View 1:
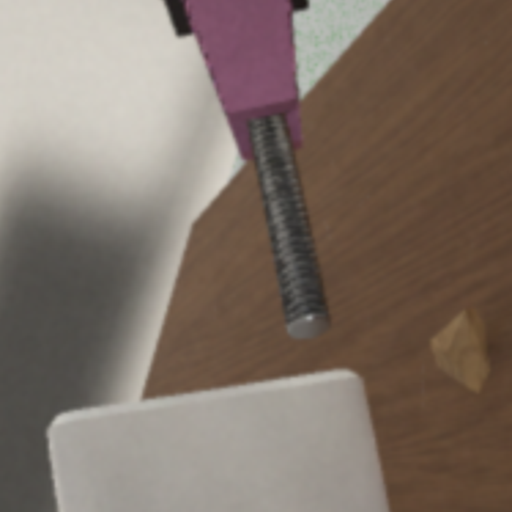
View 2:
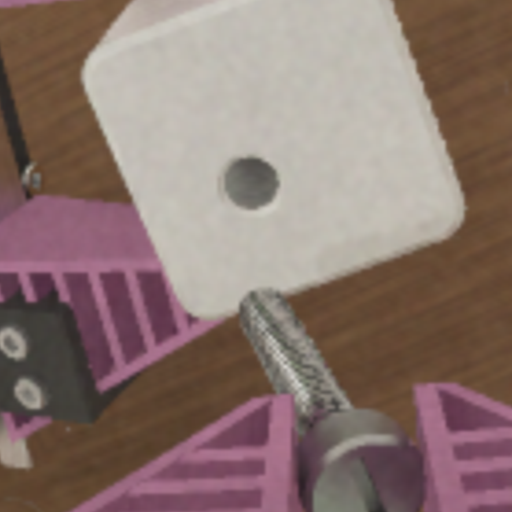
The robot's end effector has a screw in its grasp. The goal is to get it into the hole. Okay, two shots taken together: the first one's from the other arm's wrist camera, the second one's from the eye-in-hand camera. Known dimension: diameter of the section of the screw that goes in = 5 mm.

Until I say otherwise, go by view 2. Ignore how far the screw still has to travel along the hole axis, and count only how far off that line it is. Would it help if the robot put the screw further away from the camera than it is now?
No

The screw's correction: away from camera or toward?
Toward the camera.

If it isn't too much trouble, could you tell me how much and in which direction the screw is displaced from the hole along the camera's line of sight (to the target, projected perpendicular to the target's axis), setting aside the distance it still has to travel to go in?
10 mm away from the camera

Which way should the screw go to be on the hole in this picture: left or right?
left

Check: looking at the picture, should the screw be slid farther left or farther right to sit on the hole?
Farther left

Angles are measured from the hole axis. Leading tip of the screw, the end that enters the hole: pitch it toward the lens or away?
Toward the lens

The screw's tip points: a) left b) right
a
